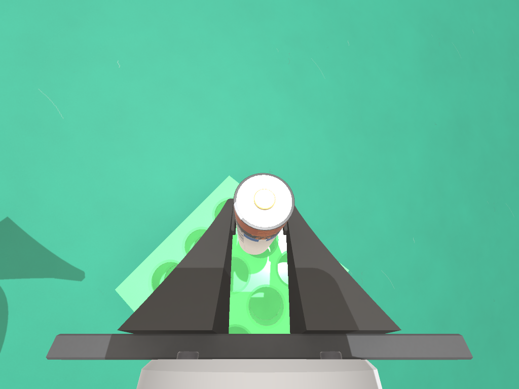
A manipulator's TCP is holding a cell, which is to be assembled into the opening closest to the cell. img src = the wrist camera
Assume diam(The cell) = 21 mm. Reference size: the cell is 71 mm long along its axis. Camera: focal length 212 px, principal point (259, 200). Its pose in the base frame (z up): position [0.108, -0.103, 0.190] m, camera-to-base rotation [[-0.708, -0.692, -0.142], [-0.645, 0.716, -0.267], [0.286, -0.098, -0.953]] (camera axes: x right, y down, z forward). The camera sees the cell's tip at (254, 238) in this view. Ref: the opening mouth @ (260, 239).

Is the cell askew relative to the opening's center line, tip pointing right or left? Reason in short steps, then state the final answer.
Tip at (254, 238)
50 mm back along its center line: (260, 216)
If it were straight, that would be at (252, 216)
The difference has a component of 7.9 px right
At about 2.35 px/mm, that's 7.9 / 2.35 = 3.4 mm
Its rear end leans asin(3.4 / 50) = 4° that way, so its tip points left
=> left
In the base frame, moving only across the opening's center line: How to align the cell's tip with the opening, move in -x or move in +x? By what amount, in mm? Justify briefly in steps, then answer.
Move right ≈ 3.8 mm, along [-0.71, -0.65, 0.29]
Move down in the image ≈ -0.1 mm, along [-0.60, 0.76, 0.24]
x: 3.8 × -0.71 + -0.1 × -0.6 = -2.6 mm
=> 2.6 mm -x
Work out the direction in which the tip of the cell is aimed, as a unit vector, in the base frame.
[-0.33, 0.05, -0.94]
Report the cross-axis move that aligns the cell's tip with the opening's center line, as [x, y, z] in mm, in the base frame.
[-2.6, -2.5, 1.1]
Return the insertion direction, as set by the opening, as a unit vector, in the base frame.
[-0.37, 0.00, -0.93]
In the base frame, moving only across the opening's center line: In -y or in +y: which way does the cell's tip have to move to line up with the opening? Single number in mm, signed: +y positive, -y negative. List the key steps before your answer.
Move right ≈ 3.8 mm, along [-0.71, -0.65, 0.29]
Move down in the image ≈ -0.1 mm, along [-0.60, 0.76, 0.24]
y: 3.8 × -0.65 + -0.1 × 0.76 = -2.5 mm
=> -2.5
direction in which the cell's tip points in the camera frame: [-0.07, 0.35, 0.93]
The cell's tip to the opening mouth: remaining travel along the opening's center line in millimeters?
Hard to tell when looking along the axis: about 0 to 8 mm. A side view would help.
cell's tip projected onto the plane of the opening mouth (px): (254, 239)
